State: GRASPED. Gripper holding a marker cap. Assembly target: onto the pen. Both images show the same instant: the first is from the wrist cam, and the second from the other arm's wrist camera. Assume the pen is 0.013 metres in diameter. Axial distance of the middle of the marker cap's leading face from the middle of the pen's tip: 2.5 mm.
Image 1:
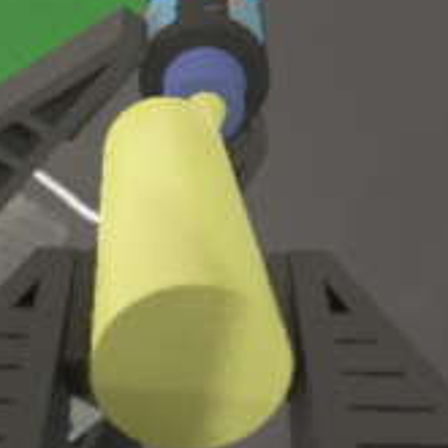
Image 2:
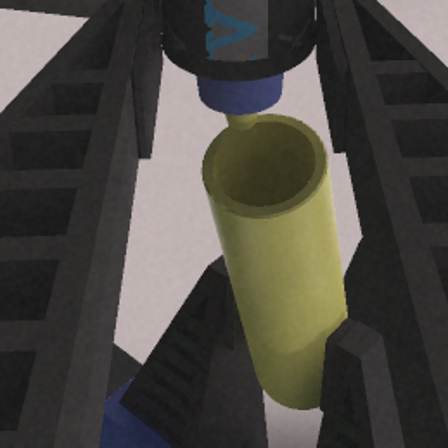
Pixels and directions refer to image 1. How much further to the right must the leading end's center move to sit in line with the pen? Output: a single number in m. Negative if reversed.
0.0061

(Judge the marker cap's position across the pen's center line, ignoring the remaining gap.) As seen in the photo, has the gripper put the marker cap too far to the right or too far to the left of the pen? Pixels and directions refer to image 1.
It has put it too far to the left.

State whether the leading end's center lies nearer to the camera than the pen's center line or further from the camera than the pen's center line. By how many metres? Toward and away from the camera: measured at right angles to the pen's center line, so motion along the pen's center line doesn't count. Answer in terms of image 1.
further, 0.0026 m

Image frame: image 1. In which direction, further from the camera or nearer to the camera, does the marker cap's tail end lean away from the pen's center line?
nearer

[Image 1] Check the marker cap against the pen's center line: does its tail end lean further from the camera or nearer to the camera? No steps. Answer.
nearer

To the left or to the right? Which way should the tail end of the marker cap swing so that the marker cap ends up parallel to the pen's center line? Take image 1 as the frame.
left
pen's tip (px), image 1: (205, 130)
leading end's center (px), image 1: (163, 154)
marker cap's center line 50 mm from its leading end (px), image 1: (187, 340)
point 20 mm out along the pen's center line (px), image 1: (207, 218)
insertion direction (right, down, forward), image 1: [0.03, -0.68, 0.74]
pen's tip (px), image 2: (241, 122)
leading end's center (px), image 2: (264, 161)
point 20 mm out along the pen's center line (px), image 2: (244, 232)
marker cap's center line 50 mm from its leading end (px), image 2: (300, 343)
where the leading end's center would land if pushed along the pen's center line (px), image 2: (263, 146)
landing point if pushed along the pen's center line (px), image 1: (164, 144)
